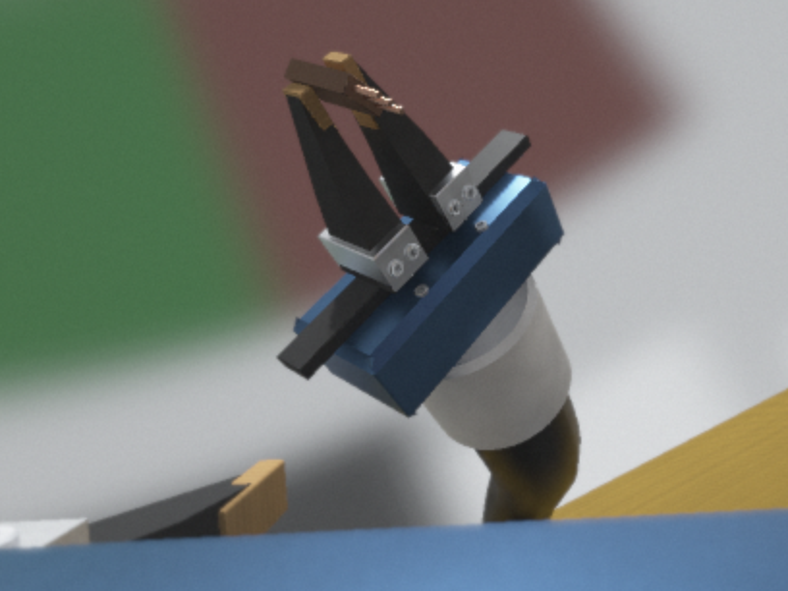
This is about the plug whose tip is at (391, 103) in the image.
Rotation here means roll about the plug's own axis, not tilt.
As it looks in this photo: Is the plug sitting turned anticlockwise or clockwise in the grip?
anticlockwise
